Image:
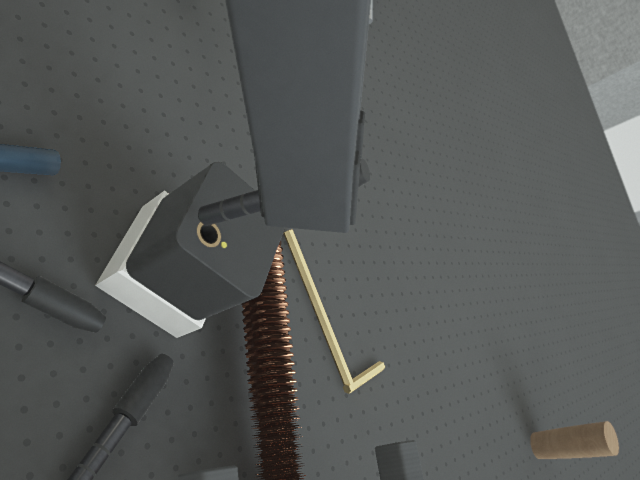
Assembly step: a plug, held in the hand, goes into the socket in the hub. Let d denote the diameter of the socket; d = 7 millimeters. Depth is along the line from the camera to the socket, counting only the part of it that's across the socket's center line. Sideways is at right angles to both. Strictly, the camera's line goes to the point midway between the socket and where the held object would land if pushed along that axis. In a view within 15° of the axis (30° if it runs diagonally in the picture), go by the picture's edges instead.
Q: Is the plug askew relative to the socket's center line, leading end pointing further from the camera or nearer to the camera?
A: Nearer
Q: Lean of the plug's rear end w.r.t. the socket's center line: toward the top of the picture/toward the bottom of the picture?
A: Down
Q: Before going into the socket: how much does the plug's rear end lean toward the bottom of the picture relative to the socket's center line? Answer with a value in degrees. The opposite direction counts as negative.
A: 13
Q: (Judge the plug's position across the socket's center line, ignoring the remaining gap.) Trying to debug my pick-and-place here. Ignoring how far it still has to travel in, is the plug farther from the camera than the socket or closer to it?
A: Closer
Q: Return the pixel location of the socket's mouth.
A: [209, 233]
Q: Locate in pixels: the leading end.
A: [202, 216]
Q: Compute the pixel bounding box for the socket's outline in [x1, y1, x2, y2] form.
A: [199, 223, 217, 243]
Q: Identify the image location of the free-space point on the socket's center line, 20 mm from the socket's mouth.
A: [246, 211]
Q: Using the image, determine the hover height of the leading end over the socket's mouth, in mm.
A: 5.4 mm
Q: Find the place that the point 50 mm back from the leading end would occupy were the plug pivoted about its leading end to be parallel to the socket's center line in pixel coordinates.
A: [312, 148]
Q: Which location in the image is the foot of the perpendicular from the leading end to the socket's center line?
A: [218, 228]
